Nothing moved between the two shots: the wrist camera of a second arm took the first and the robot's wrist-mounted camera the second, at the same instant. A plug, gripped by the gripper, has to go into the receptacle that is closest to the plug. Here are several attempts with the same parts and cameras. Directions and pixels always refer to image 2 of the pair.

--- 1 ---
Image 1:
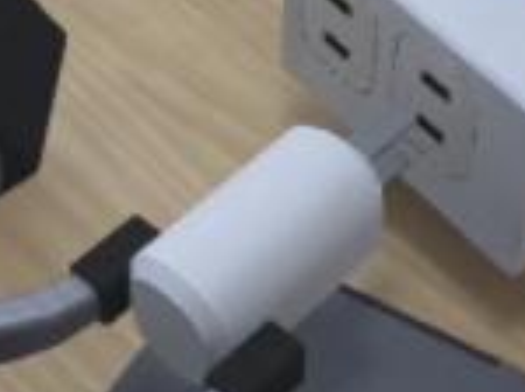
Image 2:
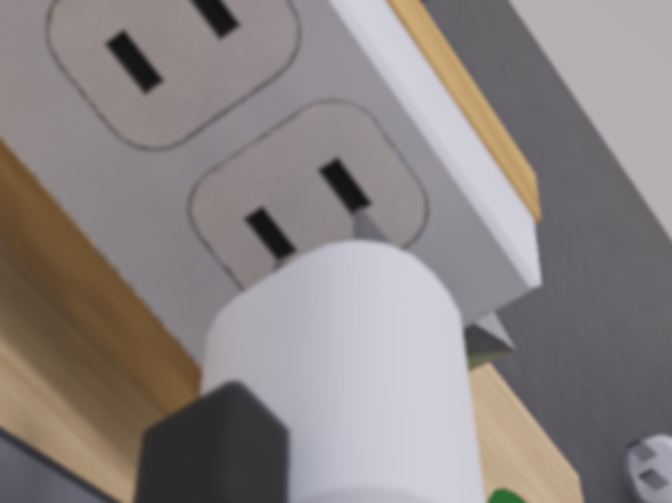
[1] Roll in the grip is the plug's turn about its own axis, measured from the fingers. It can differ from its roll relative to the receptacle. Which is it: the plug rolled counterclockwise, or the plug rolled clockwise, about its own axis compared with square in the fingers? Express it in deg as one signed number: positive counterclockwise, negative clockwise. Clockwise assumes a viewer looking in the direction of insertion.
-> 0
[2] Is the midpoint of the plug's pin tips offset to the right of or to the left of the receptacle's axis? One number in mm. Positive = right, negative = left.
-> 4
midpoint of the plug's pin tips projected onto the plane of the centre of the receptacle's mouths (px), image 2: (337, 216)
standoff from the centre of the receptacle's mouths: 11 mm

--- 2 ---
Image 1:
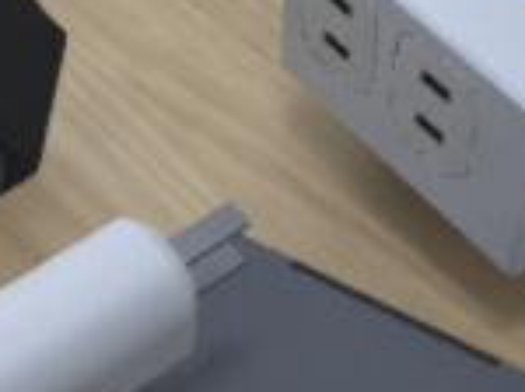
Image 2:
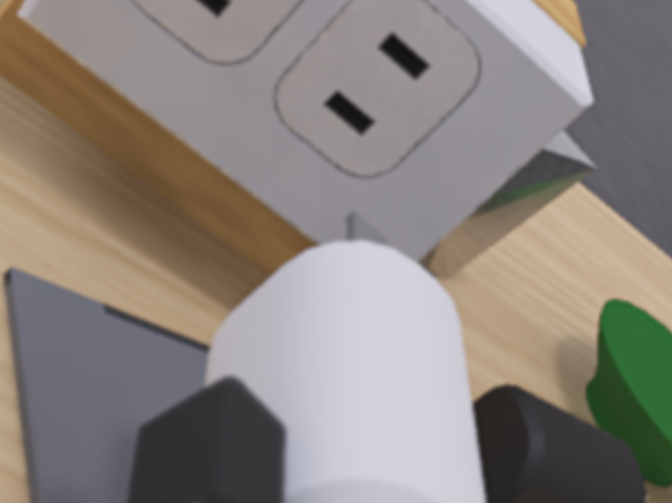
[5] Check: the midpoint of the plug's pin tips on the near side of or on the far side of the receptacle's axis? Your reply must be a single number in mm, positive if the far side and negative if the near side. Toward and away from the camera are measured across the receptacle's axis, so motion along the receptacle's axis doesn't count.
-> 2
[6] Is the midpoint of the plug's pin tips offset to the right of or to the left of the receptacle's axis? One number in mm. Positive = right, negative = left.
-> -5
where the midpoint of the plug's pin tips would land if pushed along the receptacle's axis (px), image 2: (343, 98)
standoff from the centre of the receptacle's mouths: 47 mm

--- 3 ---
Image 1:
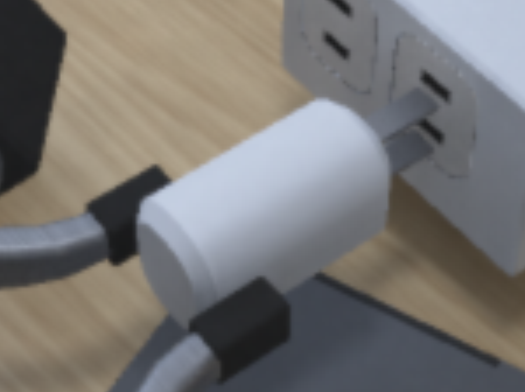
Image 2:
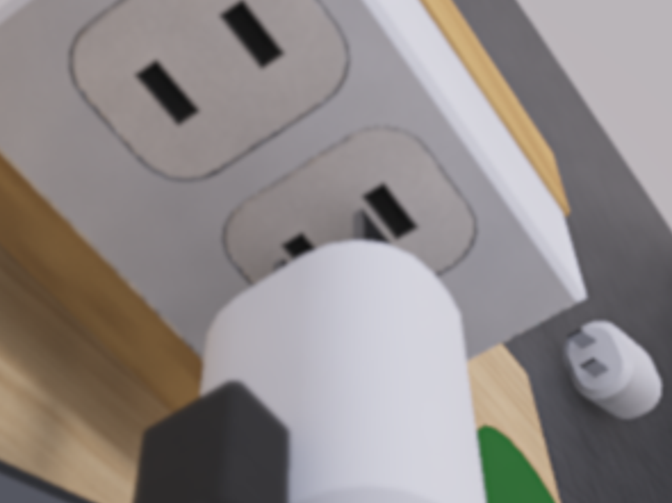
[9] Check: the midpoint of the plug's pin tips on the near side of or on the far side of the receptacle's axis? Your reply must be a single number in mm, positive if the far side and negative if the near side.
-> 1
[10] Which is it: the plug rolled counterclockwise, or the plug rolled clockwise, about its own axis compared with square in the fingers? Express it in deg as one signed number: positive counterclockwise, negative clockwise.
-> 0
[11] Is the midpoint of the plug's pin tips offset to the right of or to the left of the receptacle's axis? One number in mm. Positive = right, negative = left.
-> -2
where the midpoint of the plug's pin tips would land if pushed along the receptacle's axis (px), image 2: (331, 246)
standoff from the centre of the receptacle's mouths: 1 mm

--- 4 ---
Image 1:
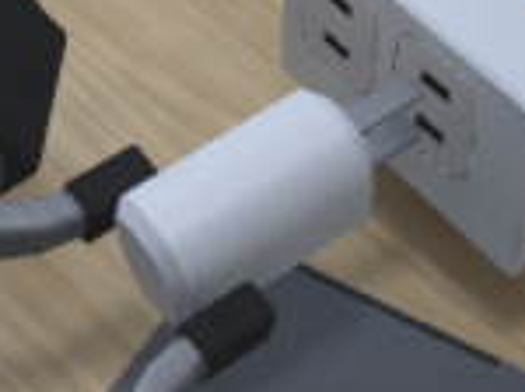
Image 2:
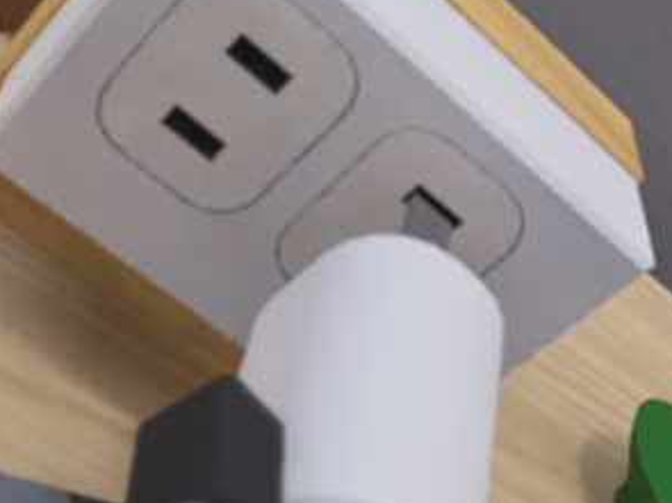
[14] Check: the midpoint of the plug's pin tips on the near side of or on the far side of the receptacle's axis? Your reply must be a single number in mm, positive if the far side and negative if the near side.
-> -2
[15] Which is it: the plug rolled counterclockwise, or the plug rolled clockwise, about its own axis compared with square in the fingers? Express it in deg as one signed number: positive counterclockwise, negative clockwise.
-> 12
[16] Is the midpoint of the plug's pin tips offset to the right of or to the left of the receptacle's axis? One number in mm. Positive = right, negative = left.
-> 0
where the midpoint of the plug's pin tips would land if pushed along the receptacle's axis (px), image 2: (395, 225)
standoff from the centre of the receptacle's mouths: 3 mm
